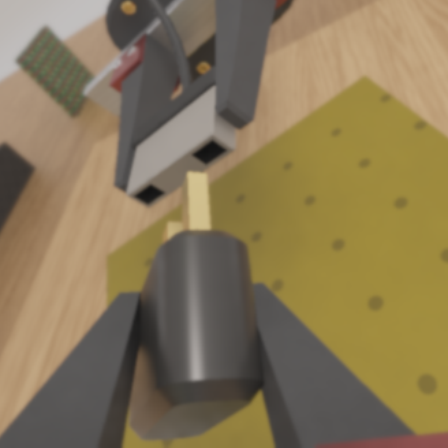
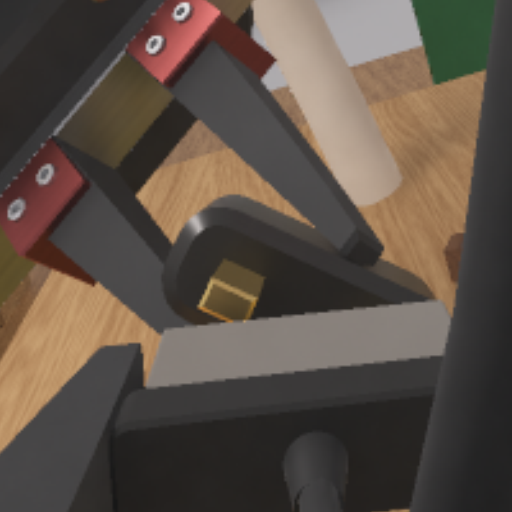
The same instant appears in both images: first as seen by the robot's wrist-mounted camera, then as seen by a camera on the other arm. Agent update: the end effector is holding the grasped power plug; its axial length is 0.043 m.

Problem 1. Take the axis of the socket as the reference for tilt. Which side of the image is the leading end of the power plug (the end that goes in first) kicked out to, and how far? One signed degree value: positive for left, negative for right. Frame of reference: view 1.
7°

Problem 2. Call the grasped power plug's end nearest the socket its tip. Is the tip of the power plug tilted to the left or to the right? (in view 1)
The tip is tilted to the left.

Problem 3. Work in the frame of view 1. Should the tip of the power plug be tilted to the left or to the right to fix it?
The tip should be tilted to the right.

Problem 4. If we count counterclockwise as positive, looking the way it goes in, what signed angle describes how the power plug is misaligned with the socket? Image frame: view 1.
29°

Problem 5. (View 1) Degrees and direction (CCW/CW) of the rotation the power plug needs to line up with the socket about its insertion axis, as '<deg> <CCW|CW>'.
29 CW

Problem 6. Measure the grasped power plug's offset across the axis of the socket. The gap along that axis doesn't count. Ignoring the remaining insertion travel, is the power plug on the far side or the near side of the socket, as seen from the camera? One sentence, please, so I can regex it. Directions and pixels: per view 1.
It is on the far side.

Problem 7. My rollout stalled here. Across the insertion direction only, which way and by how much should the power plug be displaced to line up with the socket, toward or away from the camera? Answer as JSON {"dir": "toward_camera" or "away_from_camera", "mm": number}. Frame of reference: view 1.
{"dir": "toward_camera", "mm": 1.7}

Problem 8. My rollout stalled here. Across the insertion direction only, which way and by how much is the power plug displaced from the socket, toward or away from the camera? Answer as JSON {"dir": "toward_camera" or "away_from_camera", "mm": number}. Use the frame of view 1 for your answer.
{"dir": "away_from_camera", "mm": 1.7}

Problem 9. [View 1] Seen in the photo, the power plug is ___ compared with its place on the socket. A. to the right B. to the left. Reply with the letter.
A

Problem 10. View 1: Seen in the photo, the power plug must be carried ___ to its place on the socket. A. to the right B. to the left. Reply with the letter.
B

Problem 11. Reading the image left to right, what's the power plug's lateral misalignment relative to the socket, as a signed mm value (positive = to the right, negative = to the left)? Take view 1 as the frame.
+2.1 mm

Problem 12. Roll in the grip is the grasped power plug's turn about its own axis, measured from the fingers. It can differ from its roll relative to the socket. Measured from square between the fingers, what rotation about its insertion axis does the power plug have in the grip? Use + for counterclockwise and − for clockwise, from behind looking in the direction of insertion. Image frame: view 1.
-14°

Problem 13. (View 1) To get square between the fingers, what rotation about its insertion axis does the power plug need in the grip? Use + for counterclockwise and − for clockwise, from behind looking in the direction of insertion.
14°

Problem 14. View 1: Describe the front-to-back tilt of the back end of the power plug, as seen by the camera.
Leaning away from the camera

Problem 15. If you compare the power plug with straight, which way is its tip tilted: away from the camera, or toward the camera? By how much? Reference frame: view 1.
Toward the camera, 7 degrees
